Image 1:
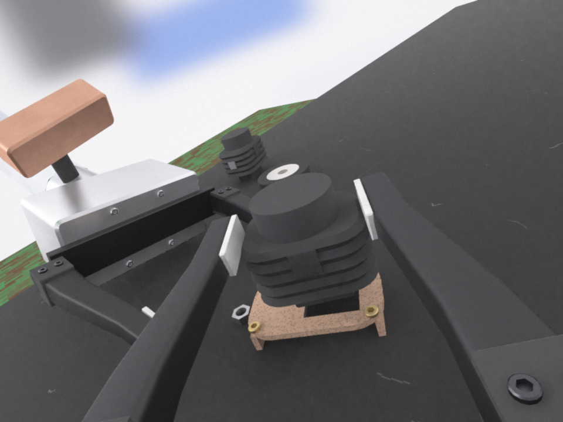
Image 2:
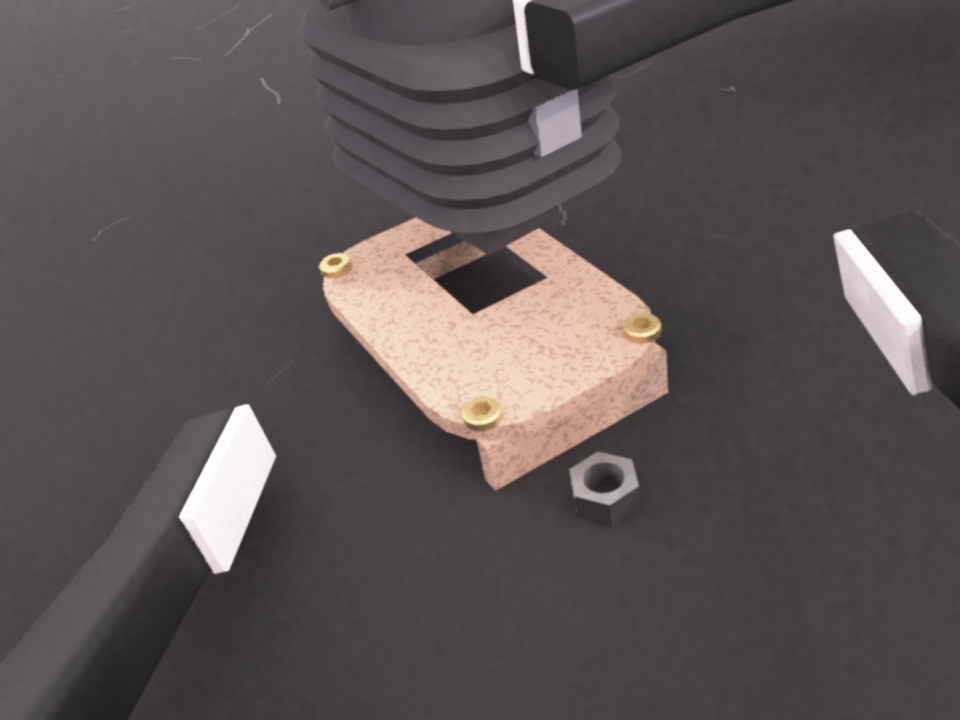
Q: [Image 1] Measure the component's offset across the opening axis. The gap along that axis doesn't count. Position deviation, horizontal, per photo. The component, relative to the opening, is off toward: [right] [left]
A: Left

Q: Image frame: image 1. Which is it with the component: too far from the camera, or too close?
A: Too close to the camera, 3.1 mm.

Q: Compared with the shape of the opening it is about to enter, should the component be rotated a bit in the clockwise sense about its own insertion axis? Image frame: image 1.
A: Yes

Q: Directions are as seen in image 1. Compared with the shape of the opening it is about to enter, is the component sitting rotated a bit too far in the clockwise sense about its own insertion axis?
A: No
